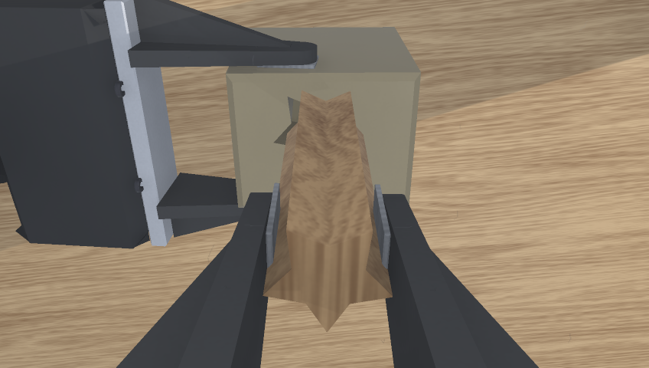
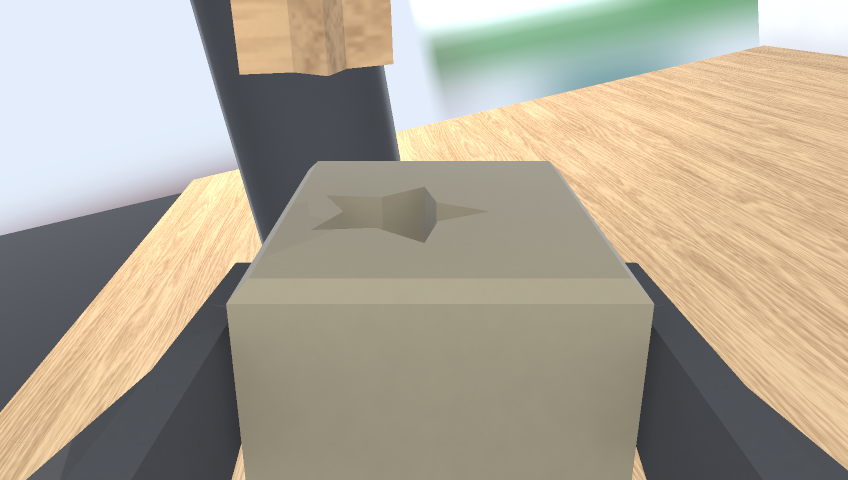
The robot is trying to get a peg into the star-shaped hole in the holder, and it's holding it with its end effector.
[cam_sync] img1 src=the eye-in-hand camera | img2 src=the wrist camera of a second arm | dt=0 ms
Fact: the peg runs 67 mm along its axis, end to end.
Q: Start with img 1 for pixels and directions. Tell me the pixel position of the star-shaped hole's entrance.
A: [314, 130]
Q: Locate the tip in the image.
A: [325, 122]
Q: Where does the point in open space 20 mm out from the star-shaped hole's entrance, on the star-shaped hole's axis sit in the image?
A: [314, 159]
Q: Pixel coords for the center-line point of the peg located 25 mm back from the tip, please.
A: [326, 162]
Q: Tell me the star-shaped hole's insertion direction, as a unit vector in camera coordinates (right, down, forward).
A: [-0.02, -0.49, 0.87]
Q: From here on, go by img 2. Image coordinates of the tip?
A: [315, 66]
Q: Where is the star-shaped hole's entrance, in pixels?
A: [395, 211]
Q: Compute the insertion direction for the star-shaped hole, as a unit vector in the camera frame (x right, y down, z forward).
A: [0.00, 0.94, 0.35]
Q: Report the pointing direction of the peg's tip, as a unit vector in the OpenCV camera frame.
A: [0.03, 0.93, 0.36]
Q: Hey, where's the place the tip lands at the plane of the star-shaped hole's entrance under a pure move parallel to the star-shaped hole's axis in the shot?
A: [322, 205]
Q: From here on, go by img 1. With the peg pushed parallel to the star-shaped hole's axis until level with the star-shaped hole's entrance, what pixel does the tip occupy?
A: [324, 96]
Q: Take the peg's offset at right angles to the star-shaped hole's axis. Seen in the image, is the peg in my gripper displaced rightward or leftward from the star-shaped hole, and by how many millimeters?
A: Rightward, 3.2 mm
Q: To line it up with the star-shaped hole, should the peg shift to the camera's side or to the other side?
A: the other side
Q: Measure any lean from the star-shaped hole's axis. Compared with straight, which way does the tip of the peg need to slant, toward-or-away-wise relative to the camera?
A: Toward the camera
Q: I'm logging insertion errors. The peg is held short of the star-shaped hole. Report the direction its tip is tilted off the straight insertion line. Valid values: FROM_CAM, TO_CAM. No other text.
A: FROM_CAM
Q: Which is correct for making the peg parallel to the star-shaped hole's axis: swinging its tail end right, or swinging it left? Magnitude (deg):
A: Right, 0.7°
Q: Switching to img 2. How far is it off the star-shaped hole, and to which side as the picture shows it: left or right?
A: 10.5 mm to the left
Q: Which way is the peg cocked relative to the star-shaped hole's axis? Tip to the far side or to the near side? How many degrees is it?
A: Far side, 0.6°
